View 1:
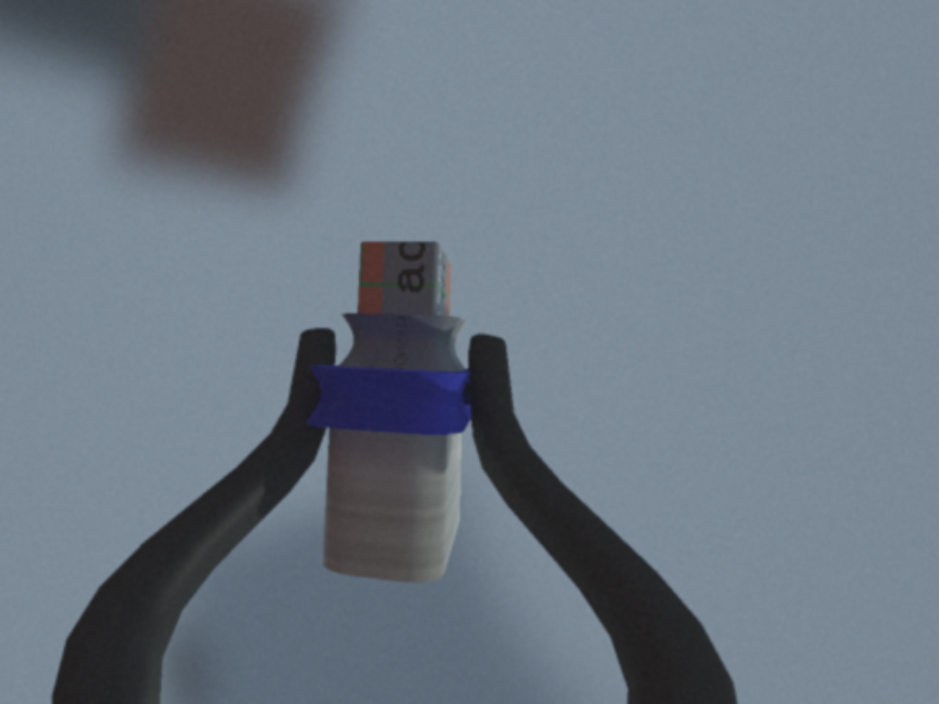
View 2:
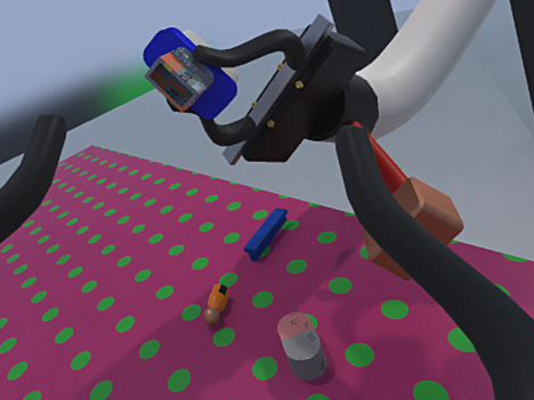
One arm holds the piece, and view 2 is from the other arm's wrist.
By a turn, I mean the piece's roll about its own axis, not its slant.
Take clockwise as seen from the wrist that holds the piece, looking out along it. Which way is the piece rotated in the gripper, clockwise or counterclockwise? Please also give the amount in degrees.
Counterclockwise, 10 deg
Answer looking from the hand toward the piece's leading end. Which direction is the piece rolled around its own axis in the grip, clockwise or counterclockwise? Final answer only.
Counterclockwise
